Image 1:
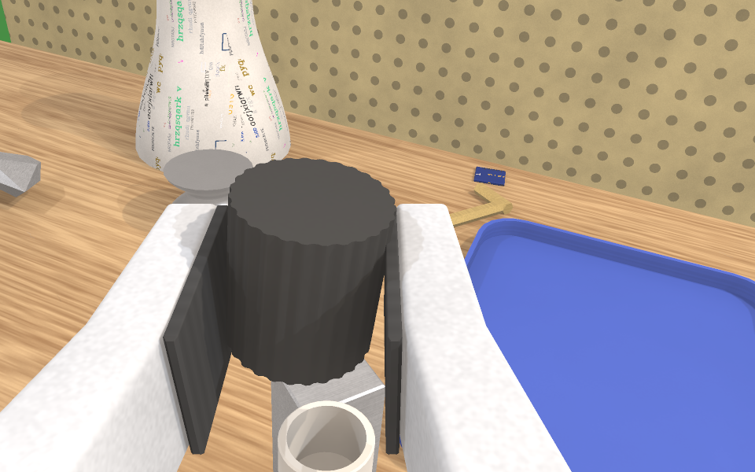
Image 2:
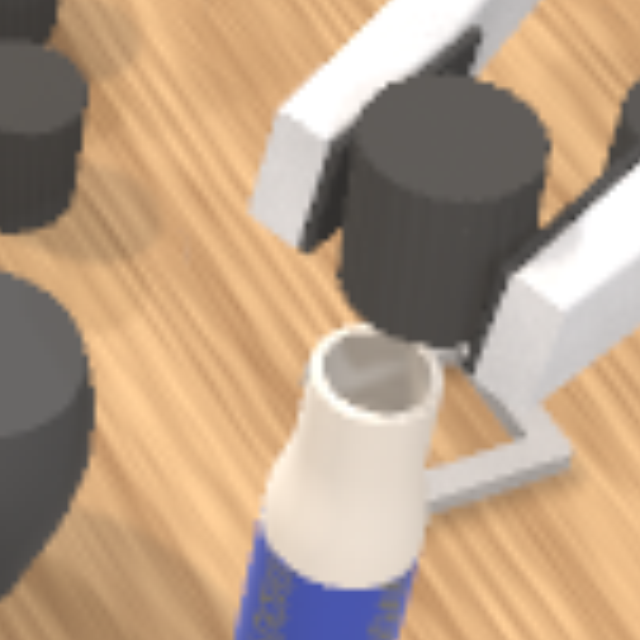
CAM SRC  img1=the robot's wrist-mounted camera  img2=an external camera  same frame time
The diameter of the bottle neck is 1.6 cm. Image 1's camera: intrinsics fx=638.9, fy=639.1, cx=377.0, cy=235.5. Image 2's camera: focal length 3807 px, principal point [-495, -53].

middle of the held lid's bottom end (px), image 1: [299, 330]
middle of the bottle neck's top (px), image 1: [326, 436]
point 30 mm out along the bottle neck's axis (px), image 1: [333, 293]
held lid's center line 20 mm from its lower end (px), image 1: [311, 217]
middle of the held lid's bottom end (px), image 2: [431, 282]
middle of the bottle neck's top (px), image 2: [377, 372]
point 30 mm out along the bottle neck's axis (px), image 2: [417, 202]
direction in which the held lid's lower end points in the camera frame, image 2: [0.05, 0.77, 0.64]
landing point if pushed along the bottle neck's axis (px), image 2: [401, 401]
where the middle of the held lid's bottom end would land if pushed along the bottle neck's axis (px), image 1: [298, 426]

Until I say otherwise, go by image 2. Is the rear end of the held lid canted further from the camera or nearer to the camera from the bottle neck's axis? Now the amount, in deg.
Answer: further, 2°

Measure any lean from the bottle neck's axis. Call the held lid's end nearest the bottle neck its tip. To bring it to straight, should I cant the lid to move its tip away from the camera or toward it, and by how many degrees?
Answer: Tip away from the camera, 2°

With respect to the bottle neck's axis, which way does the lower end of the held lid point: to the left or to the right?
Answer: right

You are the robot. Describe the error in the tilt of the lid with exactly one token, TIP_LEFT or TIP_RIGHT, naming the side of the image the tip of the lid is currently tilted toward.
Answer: TIP_RIGHT

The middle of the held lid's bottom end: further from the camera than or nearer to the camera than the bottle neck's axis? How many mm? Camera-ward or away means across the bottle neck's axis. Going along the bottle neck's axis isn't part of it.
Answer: nearer, 3.7 mm

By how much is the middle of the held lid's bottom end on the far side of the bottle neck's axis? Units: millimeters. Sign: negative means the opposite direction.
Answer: -3.7
